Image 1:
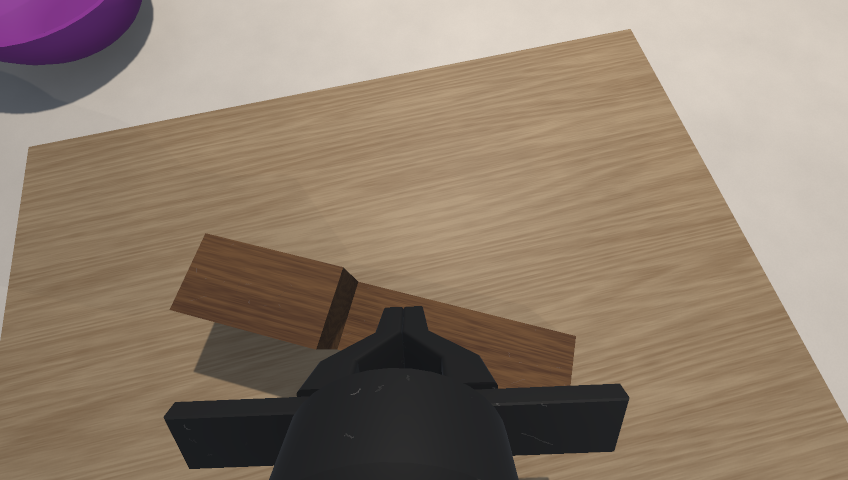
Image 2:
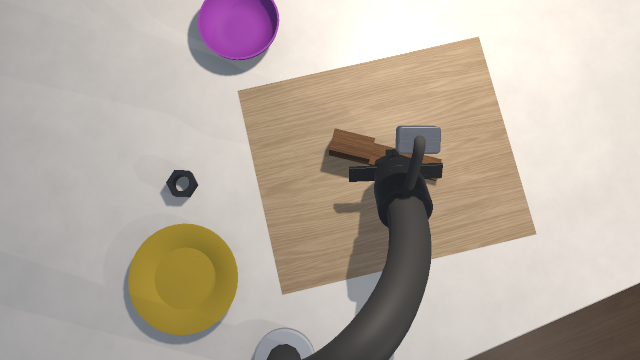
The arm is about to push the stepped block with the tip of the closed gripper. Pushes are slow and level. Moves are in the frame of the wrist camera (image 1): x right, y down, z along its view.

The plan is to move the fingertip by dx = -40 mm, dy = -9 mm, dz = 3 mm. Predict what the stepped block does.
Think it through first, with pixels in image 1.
The push goes from (404, 327) to (315, 305).
In image 1, it goes mostly left.
The center of mass is at (338, 311). Projected to the push's height, it's at (331, 309).
The push's line passes through the center of mass.
Pushing left, through the center of mass, slides it with almost no turn.
Answer: It slides along with almost no turn.
